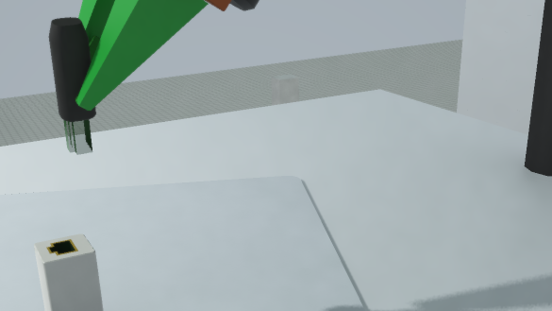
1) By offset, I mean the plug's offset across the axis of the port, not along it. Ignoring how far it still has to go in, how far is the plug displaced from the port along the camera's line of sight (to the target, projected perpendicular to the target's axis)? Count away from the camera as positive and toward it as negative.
+10.8 mm

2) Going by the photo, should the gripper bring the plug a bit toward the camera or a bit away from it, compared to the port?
A bit toward the camera, 10.8 mm.

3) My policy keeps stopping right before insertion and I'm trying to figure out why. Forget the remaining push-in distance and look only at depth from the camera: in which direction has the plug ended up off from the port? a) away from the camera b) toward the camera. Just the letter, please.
a

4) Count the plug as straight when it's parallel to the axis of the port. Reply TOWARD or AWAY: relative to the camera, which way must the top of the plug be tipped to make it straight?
AWAY

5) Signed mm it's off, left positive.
-13.0 mm

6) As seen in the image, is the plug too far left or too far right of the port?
Too far right
